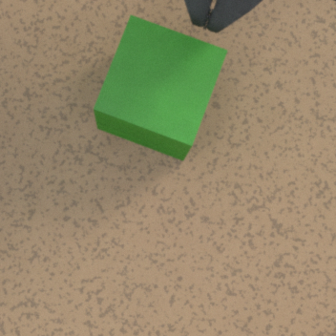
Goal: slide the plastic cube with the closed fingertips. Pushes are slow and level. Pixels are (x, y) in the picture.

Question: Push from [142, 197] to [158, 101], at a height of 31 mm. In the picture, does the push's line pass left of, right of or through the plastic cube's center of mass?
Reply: Through it

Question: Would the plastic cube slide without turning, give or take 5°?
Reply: Yes
